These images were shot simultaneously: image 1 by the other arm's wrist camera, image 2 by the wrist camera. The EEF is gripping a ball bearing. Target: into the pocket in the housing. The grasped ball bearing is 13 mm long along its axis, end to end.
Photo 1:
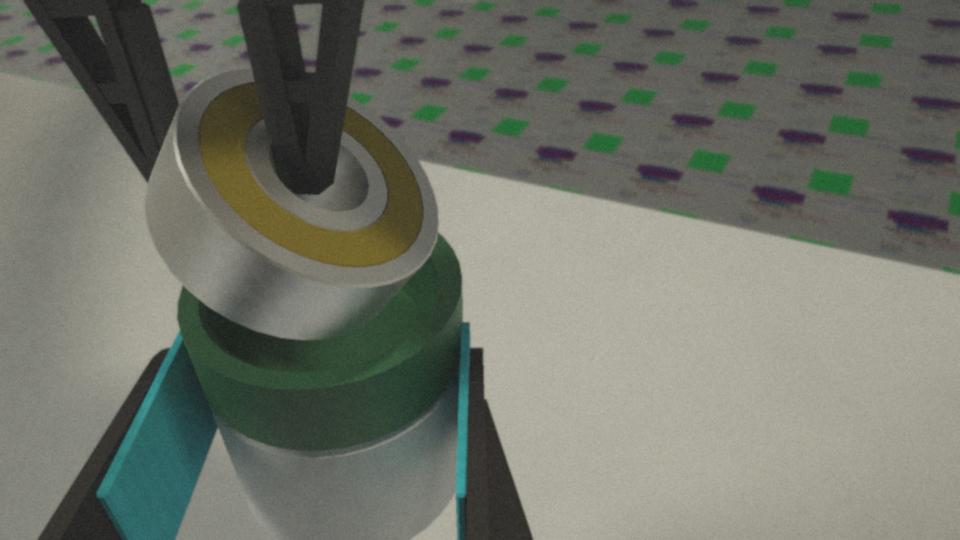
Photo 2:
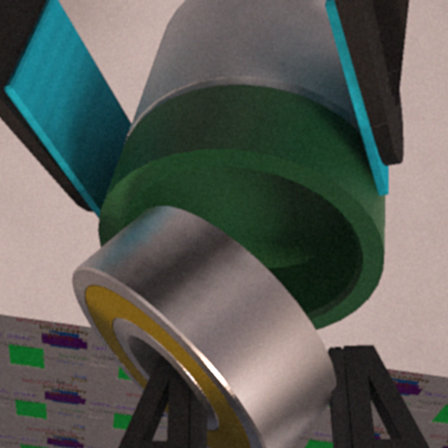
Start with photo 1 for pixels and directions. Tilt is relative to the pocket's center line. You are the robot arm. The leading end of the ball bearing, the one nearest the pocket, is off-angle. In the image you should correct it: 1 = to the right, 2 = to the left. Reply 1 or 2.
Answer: 1
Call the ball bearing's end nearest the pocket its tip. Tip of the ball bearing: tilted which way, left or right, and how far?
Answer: 29.4° to the left
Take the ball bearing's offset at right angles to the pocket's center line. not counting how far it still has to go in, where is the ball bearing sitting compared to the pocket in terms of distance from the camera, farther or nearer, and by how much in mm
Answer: nearer, 3.5 mm
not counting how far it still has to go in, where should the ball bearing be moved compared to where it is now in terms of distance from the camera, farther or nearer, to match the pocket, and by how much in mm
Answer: farther, 3.5 mm
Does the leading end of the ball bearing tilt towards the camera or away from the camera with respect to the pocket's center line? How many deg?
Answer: away, 18.9°
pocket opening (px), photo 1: (323, 281)
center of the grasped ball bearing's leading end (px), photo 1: (283, 227)
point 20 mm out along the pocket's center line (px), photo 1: (302, 172)
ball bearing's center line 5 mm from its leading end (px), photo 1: (297, 205)
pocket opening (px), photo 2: (236, 257)
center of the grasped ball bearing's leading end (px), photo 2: (229, 312)
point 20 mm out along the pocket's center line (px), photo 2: (215, 370)
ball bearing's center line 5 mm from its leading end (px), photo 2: (204, 336)
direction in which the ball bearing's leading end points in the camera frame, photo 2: [0.70, -0.63, 0.35]
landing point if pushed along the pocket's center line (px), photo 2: (243, 235)
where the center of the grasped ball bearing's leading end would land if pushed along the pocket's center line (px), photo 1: (300, 301)
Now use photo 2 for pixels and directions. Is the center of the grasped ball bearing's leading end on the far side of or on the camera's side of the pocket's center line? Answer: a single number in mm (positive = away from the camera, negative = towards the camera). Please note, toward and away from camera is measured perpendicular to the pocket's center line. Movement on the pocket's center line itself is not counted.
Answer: -5.3
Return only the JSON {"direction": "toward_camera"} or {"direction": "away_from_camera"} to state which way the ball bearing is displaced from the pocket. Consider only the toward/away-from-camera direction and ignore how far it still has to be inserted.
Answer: {"direction": "toward_camera"}
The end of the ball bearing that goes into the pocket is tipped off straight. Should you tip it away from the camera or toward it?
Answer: away
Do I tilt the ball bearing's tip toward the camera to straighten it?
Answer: No.
